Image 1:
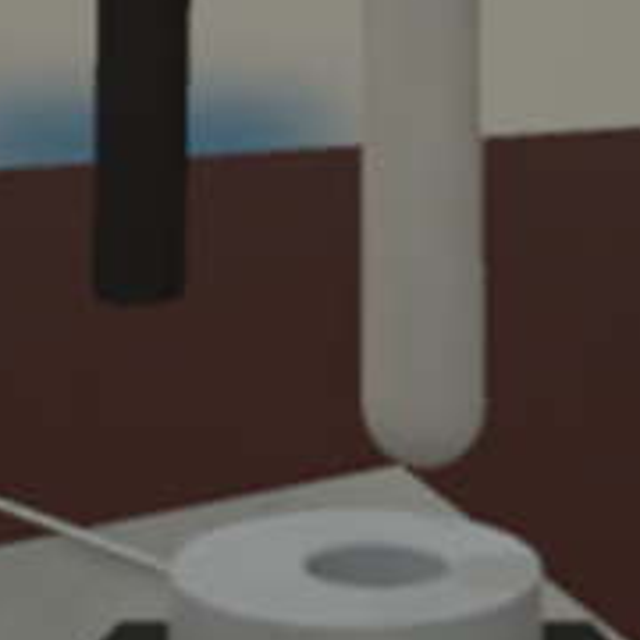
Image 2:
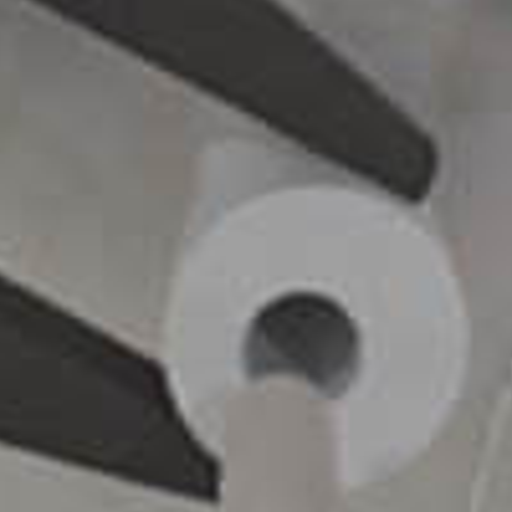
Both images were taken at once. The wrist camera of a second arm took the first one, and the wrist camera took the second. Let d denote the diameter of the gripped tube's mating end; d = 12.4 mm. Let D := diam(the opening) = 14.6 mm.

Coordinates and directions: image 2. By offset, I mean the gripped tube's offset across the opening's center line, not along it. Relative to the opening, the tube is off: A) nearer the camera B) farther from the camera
B
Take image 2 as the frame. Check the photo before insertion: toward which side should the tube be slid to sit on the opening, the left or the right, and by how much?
The right, 3 mm
